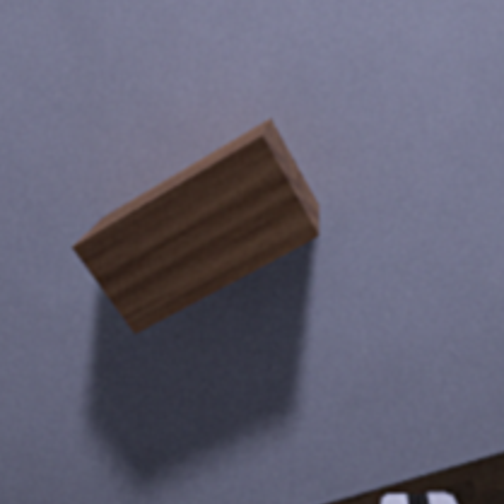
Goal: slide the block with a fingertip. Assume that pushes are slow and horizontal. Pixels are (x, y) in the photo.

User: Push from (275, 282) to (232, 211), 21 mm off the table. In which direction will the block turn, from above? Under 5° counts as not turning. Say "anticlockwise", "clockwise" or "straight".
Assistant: anticlockwise

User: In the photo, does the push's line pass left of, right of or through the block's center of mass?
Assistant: Right of it
